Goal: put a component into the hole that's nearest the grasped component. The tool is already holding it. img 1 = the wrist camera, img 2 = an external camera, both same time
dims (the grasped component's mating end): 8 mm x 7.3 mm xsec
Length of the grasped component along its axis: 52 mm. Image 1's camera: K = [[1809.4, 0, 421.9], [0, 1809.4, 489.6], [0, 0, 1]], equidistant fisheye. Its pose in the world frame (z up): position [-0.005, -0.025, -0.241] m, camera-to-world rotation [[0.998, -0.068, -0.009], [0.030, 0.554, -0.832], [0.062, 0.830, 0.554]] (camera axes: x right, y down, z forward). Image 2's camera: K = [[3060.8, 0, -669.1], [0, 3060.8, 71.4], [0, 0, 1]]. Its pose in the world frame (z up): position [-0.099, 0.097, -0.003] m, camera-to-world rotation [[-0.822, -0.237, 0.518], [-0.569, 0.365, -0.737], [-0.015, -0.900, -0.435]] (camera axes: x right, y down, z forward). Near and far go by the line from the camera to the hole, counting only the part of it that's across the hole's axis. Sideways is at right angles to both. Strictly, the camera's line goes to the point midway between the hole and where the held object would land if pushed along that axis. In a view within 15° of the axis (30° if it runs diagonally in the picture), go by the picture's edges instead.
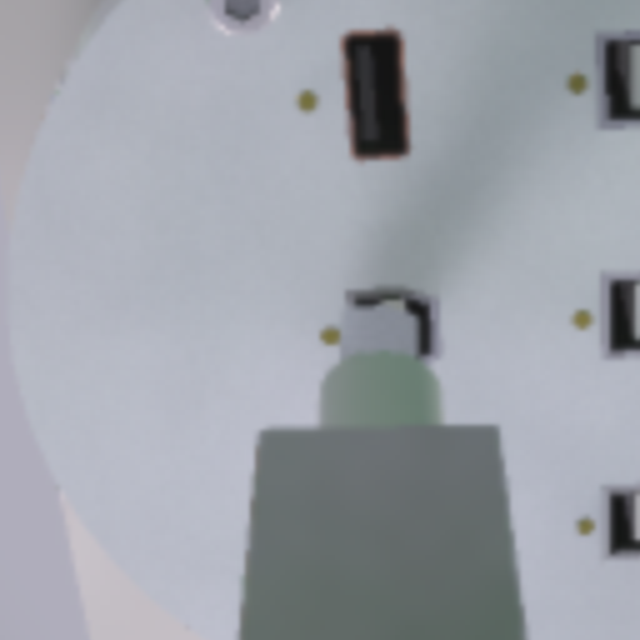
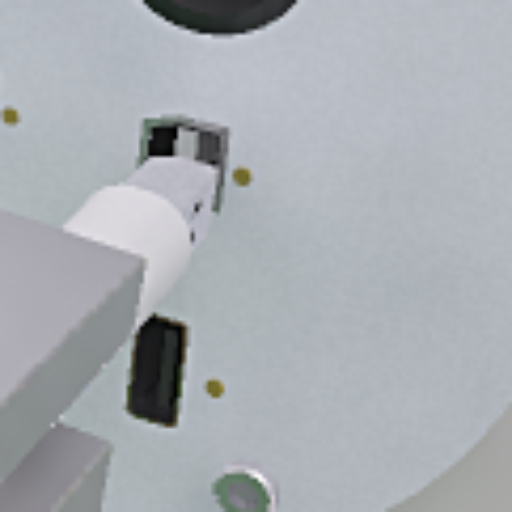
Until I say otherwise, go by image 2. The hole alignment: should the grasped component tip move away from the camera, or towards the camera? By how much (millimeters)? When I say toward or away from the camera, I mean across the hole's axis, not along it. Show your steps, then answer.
Image 2: tip at [180, 190], hole at [182, 159]
Image 1: tip at [379, 340], hole at [394, 331]
Let g be the gap along the axis, d the offset away from image 2's camera, and s the offset to the right in image 2
s ≈ 2.0 mm
In image 2 it looks 2.5 mm out along the axis: 0.52 g + 0.85 d = 2.5
In image 1 it looks 0.9 mm out along the axis: 0.48 g - 0.77 d - 0.42 s = 0.9
Solving: g = 4.2 mm, d = 0.4 mm
So: 0.4 mm towards
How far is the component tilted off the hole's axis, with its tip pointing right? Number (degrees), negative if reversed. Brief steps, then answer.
Tip at [180, 190]
10 mm back along its center line: [144, 229]
If it were straight, that would be at [144, 229]
The difference has a component of 0.0 px right
At about 10.1 px/mm, that's 0.0 / 10.1 = 0.0 mm
Its rear end leans asin(0.0 / 10) = 0° that way
So: 0
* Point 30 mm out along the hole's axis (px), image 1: [400, 494]
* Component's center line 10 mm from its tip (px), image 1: [380, 391]
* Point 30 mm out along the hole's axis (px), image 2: [70, 278]
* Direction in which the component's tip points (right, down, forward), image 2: [0.57, -0.37, 0.74]
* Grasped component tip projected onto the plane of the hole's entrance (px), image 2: [194, 174]
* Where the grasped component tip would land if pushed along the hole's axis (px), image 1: [379, 320]
